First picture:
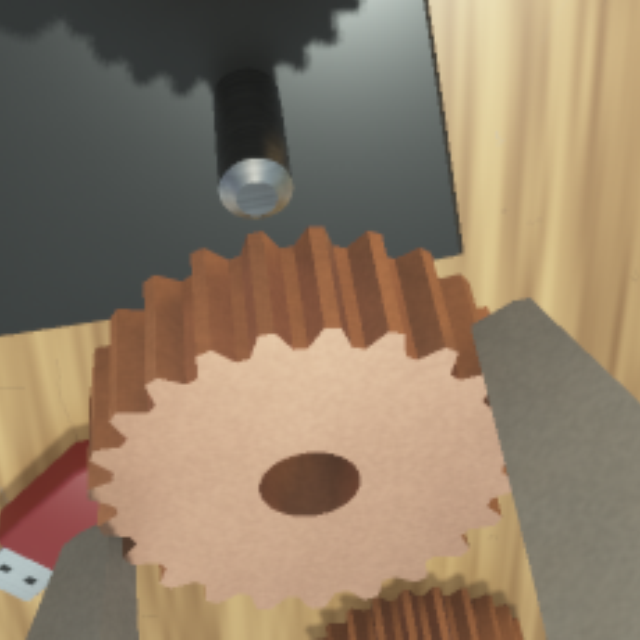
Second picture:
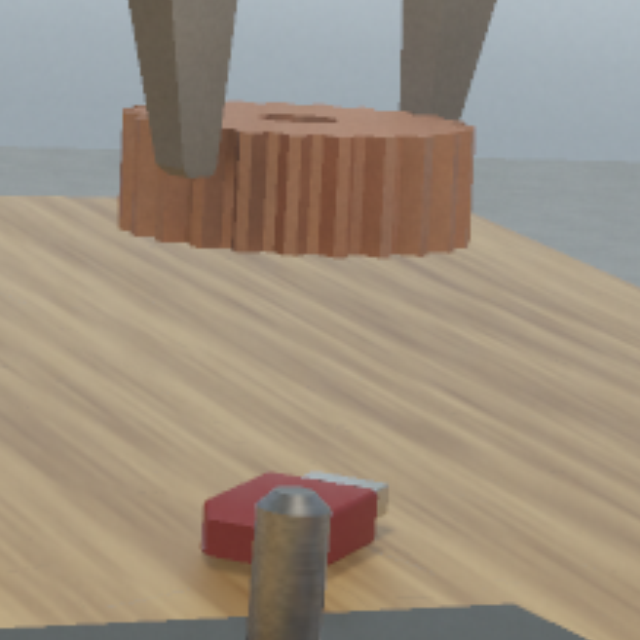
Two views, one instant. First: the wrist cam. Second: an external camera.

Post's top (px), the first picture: (257, 198)
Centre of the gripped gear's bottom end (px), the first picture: (296, 383)
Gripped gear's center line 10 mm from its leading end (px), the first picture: (306, 455)
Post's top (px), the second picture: (295, 490)
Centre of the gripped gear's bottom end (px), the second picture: (292, 234)
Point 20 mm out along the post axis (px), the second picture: (307, 327)
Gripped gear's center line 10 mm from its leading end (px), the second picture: (296, 151)
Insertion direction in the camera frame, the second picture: [-0.06, 0.99, 0.12]
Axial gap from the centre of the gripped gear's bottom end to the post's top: 30.9 mm
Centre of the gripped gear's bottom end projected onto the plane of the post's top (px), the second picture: (273, 487)
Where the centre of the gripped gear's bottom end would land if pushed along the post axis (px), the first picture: (275, 209)
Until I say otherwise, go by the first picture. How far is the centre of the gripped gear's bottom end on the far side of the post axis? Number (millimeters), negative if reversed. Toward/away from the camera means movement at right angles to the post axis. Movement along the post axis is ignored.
1.9
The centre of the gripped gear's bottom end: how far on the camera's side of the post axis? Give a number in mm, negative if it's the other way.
-1.9
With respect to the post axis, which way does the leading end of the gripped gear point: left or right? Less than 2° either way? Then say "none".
none
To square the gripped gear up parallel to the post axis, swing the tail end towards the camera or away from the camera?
Towards
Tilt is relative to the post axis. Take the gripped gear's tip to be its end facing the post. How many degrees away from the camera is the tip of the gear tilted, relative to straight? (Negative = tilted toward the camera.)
-3°
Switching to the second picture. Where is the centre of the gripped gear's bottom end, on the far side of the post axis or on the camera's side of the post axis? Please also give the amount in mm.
0.9 mm to the far side
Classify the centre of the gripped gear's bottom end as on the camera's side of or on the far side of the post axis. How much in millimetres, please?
0.9 mm to the far side
